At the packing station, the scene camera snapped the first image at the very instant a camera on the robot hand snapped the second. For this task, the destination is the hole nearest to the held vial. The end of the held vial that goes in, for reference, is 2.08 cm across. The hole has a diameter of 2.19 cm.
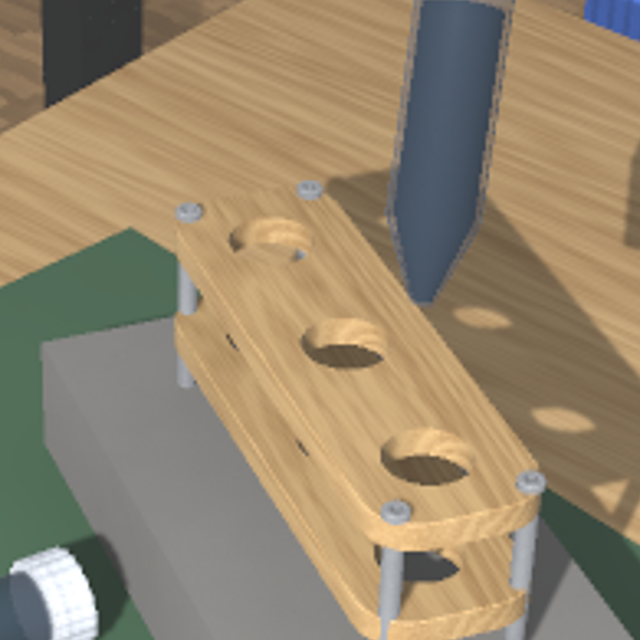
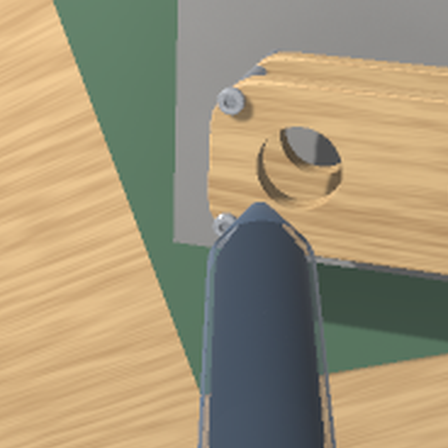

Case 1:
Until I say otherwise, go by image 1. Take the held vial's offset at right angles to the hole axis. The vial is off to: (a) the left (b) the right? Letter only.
a
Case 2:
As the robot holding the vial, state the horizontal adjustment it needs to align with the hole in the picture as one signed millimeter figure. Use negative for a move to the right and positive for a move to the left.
-4 mm
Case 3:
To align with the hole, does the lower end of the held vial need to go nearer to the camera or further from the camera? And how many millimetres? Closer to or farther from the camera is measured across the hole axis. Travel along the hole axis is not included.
2 mm further
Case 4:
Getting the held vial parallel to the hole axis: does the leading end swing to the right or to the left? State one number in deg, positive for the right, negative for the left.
+4
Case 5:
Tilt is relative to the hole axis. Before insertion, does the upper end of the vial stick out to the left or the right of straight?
right
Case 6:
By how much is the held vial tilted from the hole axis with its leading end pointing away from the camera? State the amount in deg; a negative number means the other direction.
-18
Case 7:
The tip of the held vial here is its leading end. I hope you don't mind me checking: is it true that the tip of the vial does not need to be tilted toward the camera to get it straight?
Yes
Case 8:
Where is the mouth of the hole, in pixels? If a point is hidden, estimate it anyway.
(427, 456)
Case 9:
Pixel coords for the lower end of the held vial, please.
(421, 303)
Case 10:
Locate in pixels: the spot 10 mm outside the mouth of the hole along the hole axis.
(430, 421)
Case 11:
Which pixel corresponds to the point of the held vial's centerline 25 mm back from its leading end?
(437, 189)
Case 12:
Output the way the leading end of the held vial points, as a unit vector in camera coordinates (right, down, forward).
[-0.11, 0.90, 0.42]
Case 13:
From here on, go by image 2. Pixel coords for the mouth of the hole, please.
(299, 169)
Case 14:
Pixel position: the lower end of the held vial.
(260, 212)
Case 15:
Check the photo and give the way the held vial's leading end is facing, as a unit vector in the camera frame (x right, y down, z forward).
[-0.01, -0.55, 0.84]
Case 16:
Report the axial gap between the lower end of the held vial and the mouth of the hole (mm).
43
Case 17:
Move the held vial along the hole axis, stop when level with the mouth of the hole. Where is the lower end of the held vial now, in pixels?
(299, 151)
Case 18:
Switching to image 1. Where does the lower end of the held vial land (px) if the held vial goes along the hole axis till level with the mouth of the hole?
(409, 461)
